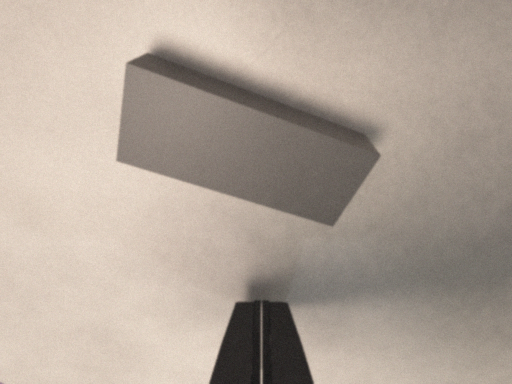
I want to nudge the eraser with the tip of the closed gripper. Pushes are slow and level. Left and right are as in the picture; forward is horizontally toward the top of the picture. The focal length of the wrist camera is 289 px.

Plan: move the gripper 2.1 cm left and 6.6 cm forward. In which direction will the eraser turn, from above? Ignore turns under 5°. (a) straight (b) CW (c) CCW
b

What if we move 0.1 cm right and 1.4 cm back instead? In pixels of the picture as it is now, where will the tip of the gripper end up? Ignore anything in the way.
[263, 333]

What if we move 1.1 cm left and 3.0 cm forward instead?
[223, 247]

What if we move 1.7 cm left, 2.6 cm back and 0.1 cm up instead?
[216, 352]

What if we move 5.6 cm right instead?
[428, 313]
